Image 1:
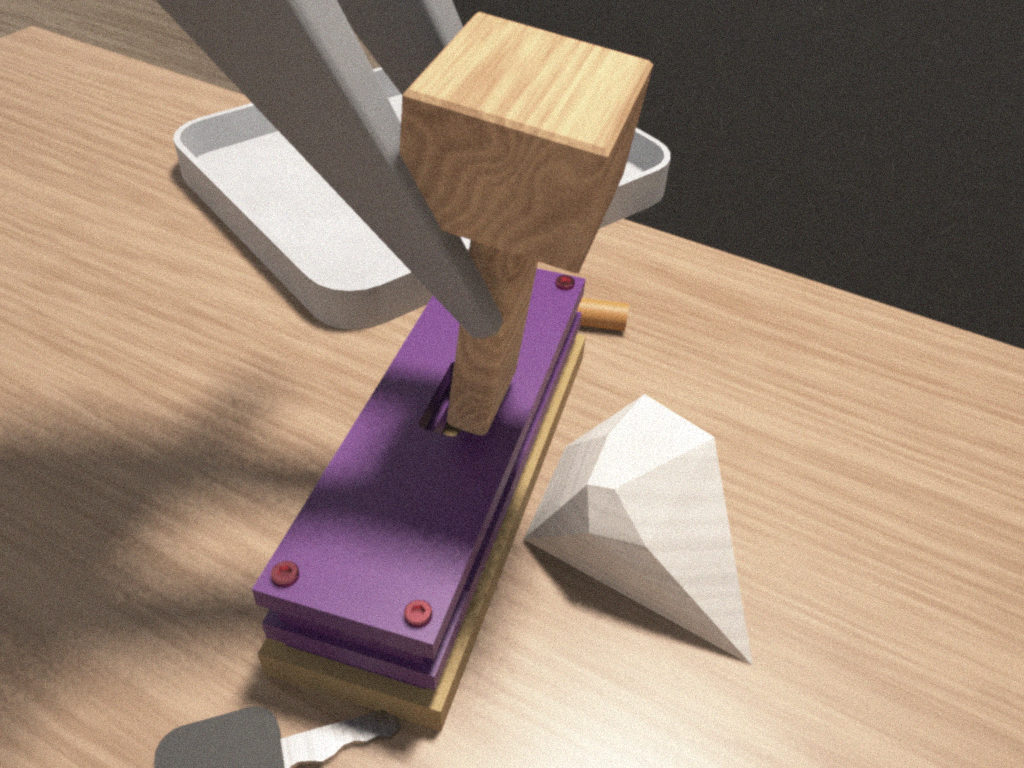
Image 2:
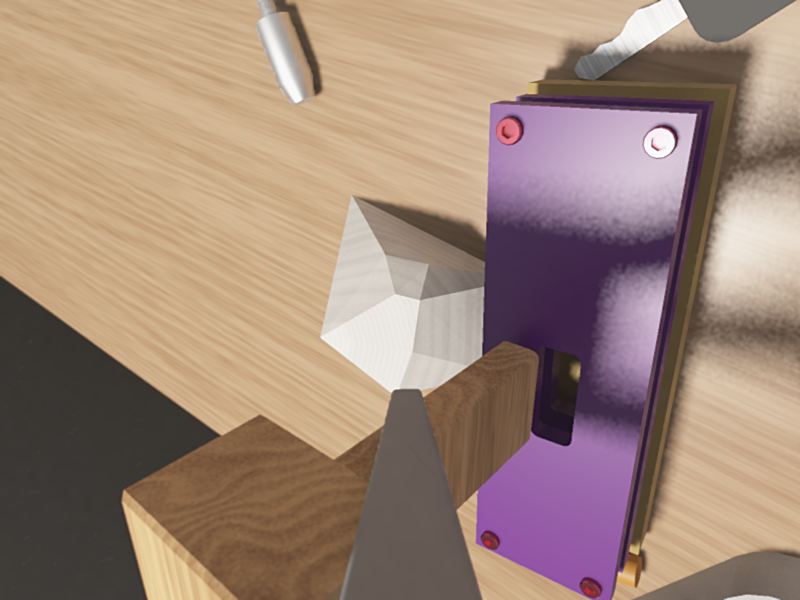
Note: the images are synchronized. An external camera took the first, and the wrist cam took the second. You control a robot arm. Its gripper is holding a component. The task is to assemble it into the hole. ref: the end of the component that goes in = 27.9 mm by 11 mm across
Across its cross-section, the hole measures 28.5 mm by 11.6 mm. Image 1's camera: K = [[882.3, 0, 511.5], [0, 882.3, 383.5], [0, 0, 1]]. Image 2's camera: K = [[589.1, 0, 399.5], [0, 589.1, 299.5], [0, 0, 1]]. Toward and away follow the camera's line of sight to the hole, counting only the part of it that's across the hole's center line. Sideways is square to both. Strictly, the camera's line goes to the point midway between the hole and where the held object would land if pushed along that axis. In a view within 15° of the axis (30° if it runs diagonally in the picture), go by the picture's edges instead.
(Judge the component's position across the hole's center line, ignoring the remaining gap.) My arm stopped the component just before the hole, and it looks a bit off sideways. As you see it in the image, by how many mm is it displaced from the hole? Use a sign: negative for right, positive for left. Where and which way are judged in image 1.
-7.5 mm
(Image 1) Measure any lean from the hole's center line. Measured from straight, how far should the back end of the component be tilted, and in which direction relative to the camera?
3°, away from the camera
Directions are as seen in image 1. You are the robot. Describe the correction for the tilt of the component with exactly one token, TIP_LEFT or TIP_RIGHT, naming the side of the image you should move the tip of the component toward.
TIP_RIGHT
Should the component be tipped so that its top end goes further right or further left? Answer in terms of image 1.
left
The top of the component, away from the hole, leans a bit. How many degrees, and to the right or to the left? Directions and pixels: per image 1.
6° to the right
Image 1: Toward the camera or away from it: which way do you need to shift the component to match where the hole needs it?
Away
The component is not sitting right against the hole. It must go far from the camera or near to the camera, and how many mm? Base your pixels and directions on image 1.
Far from the camera, by 4.3 mm.
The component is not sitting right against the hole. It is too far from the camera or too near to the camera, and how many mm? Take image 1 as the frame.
Too near to the camera, by 4.3 mm.
